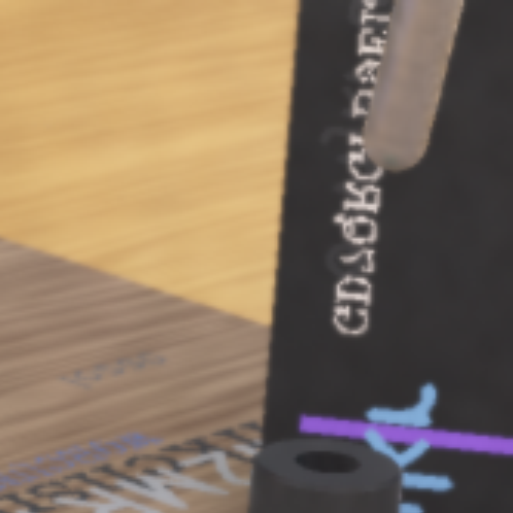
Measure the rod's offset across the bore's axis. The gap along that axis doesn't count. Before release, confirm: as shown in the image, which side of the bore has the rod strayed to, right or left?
Right
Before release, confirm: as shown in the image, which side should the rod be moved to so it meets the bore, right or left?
Left
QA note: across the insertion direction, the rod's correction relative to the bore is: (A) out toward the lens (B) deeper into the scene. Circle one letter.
A
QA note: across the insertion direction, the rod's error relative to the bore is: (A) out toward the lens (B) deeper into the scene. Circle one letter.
B
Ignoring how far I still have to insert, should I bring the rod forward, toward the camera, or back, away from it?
I should bring it forward.
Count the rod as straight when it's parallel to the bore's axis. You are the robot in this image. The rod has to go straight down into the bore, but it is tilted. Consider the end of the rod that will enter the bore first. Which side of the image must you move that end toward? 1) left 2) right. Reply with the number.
2
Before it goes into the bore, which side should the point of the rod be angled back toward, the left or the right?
It should be angled back toward the right.
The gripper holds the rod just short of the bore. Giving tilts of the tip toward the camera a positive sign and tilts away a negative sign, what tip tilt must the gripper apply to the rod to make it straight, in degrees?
+6°
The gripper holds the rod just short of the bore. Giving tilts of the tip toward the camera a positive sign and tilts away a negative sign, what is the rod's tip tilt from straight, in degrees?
-6°
